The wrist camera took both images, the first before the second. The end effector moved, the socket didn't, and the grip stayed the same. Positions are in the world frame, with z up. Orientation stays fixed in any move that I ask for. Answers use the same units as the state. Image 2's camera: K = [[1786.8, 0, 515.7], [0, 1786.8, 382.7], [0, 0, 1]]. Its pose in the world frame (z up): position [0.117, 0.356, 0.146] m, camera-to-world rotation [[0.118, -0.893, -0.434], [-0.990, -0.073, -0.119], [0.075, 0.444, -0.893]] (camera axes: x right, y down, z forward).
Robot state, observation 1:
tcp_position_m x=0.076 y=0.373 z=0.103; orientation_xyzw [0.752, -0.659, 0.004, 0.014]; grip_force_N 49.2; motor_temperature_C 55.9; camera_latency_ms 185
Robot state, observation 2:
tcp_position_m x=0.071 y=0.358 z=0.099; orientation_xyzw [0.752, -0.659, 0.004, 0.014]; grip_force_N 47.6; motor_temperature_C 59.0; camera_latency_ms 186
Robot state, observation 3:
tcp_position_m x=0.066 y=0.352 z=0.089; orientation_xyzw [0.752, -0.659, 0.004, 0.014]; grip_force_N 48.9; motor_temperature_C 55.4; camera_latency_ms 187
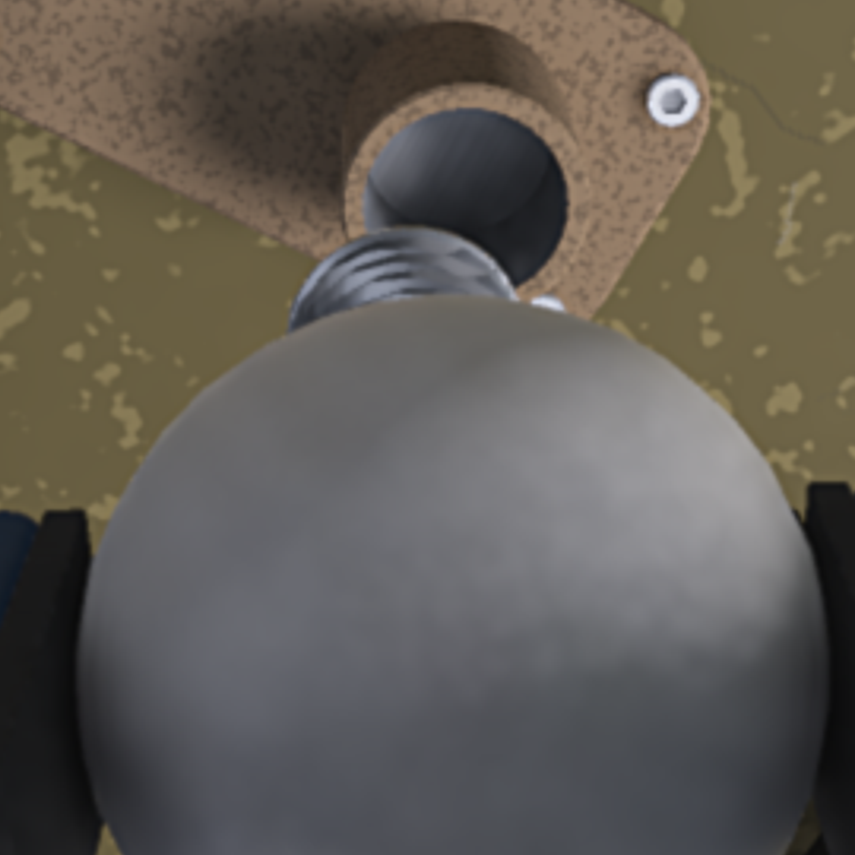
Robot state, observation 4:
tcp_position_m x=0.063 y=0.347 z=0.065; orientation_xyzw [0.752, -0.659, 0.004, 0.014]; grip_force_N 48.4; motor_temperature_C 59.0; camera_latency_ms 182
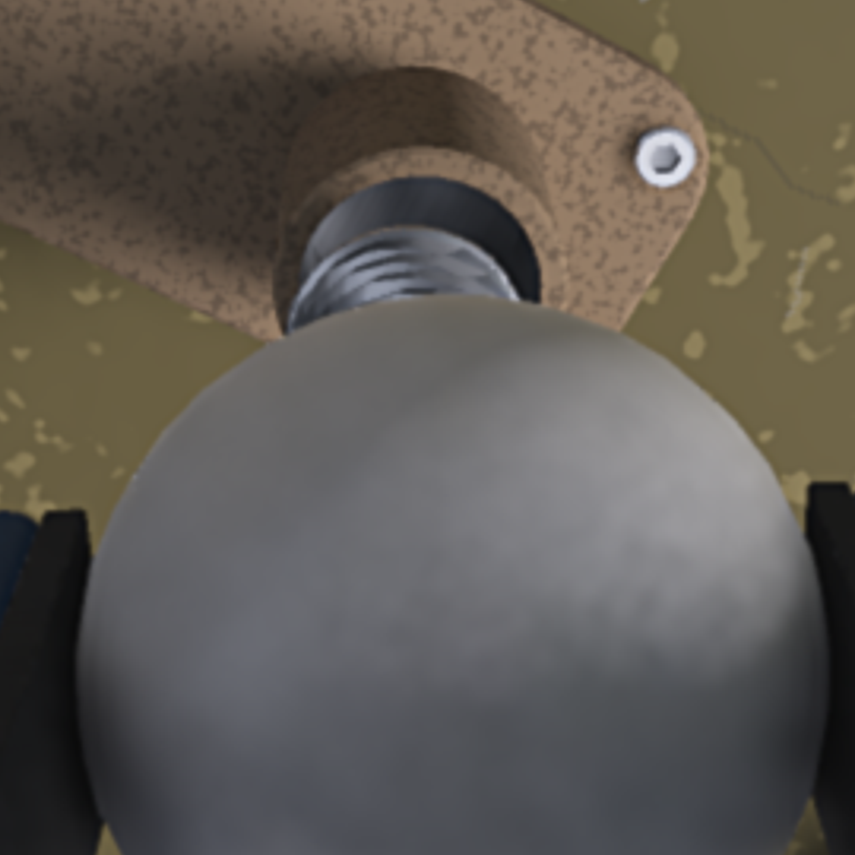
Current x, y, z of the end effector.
x=0.063 y=0.347 z=0.065
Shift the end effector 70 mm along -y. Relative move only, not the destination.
x=0.000 y=-0.070 z=0.000
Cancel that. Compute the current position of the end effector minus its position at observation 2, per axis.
x=-0.008 y=-0.011 z=-0.034
